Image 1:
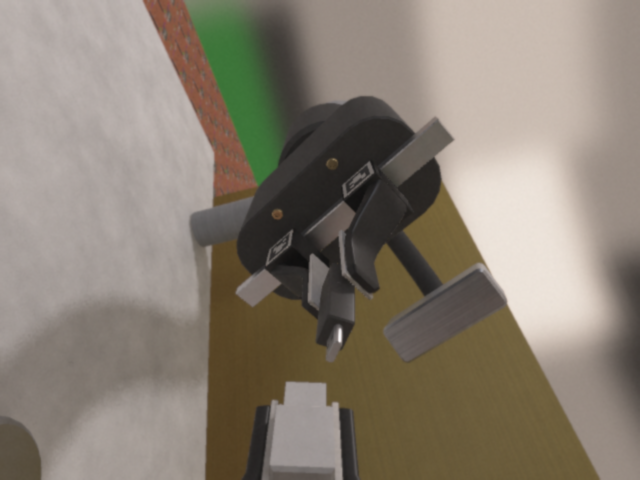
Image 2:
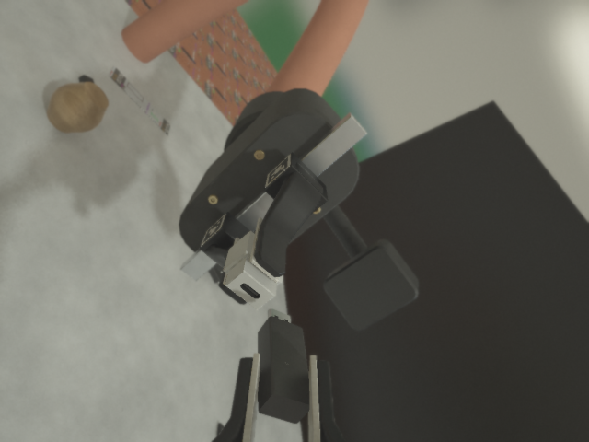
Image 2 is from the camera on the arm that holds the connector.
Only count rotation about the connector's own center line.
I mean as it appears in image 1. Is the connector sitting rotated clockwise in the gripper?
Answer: No
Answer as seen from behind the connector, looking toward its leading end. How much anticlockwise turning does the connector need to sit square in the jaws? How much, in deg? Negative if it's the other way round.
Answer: 29
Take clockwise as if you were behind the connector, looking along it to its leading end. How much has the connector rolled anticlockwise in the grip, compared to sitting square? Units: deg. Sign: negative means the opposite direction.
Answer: -29
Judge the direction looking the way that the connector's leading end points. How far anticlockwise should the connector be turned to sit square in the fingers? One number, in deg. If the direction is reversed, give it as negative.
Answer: 29
